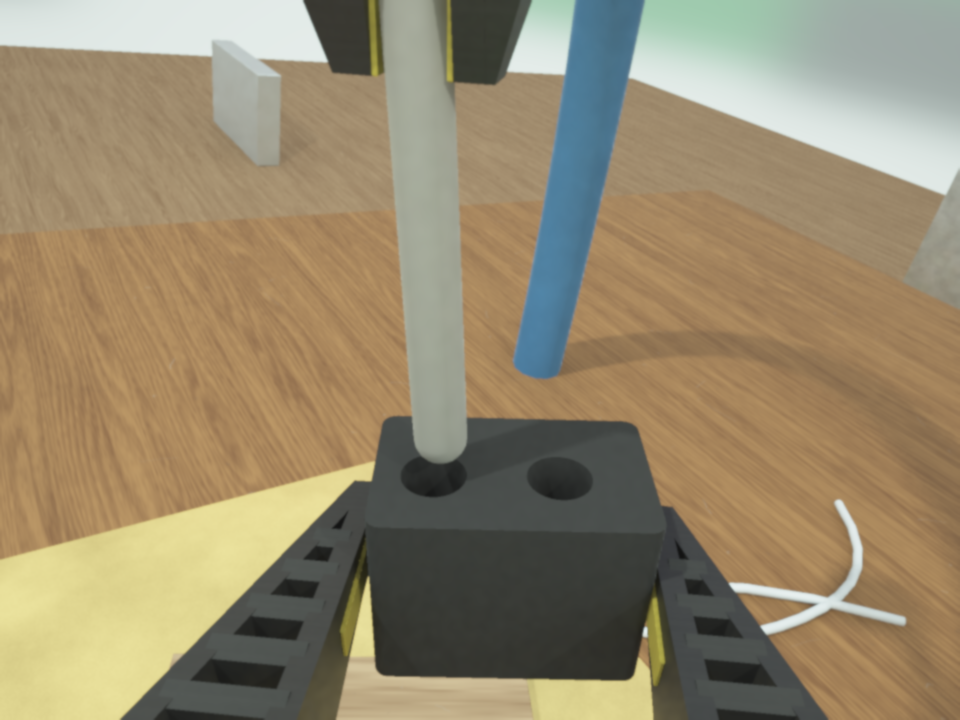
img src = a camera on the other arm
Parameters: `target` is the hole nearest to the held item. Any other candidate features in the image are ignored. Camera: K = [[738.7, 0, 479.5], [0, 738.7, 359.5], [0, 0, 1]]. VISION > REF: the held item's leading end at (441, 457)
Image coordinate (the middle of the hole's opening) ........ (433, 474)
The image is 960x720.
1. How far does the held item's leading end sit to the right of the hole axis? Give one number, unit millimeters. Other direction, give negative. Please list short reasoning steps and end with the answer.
Leading end at (441, 457), hole at (433, 474)
Gap along the axis ≈ 2.4 mm
Pushed straight in, it lands at (441, 470)
Its miss has a component of 8.0 px right
Scale that way ≈ 6.84 px/mm
Offset = 8.0 / 6.84 = 1.2 mm
Answer: +1.2

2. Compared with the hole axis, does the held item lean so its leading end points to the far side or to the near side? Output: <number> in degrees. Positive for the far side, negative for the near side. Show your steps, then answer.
If it were straight, the held item would be seen about 51° from end-on
It's seen about 52° from end-on
Its back end leans 52 - 51 = 1° to the far side, so its leading end points to the near side
Answer: -1

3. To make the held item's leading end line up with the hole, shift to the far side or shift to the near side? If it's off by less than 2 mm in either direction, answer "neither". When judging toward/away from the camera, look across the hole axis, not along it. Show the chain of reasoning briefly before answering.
Leading end at (441, 457), hole at (433, 474)
Gap along the axis ≈ 2.4 mm
Pushed straight in, it lands at (441, 470)
Its miss has a component of 4.6 px to the far side
Scale that way ≈ 4.43 px/mm
Offset = 4.6 / 4.43 = 1.0 mm
Answer: neither

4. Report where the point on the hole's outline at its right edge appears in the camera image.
(466, 474)

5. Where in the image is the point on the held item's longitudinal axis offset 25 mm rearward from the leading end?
(432, 302)

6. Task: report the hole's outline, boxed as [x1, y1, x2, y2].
[400, 454, 466, 497]

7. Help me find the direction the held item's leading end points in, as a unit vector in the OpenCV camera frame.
[0.02, 0.86, 0.50]

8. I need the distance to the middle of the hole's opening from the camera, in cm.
10.9 cm

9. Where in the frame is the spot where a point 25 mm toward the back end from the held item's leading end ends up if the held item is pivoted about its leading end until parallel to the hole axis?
(442, 303)
